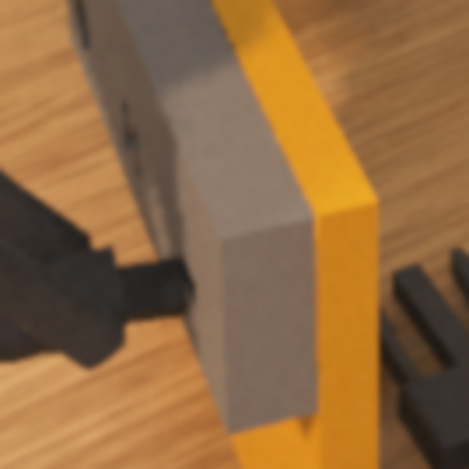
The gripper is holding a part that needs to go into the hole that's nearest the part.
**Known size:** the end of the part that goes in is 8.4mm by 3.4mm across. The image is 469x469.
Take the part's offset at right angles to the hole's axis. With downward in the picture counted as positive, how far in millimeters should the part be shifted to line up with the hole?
-1.1 mm

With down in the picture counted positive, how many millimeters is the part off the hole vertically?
1.1 mm

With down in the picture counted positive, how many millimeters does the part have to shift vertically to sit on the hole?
-1.1 mm

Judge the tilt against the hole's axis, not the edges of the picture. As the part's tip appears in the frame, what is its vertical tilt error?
Tip tilted down

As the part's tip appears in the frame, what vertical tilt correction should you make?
Tip tilted up

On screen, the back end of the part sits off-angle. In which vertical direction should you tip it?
Down
